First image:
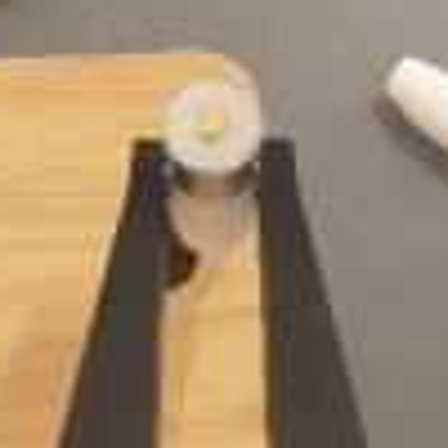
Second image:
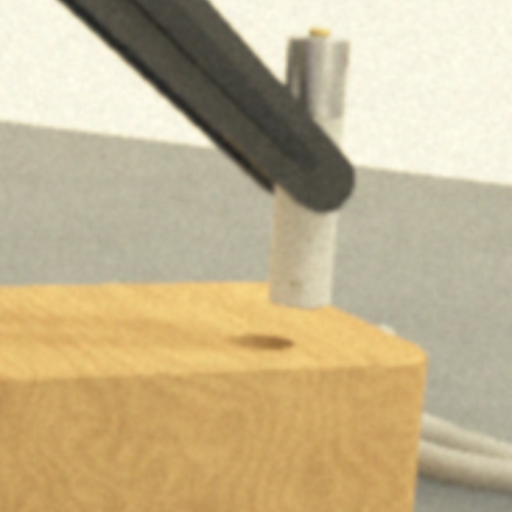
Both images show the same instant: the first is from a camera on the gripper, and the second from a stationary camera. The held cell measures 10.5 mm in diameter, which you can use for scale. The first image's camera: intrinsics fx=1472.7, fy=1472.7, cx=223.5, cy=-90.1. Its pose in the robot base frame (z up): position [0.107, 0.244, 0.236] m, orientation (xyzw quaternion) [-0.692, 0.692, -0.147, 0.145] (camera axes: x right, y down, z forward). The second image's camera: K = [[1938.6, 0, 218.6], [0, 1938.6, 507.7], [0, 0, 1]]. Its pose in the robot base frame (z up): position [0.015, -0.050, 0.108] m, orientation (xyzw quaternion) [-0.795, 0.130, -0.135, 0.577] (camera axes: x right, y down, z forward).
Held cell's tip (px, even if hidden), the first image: (213, 215)
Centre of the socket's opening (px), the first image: (157, 250)
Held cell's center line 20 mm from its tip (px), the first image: (212, 179)
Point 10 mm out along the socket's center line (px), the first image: (155, 235)
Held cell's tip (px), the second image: (298, 303)
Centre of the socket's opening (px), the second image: (262, 341)
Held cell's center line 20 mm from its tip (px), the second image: (307, 184)
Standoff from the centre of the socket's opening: 8 mm
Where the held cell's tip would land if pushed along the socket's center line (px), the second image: (294, 351)
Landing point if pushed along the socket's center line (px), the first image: (213, 228)
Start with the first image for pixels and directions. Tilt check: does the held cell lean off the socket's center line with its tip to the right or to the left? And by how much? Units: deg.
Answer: 0 degrees
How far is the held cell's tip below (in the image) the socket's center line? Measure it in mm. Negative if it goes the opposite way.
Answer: -3
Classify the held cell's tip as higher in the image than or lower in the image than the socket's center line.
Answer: Higher
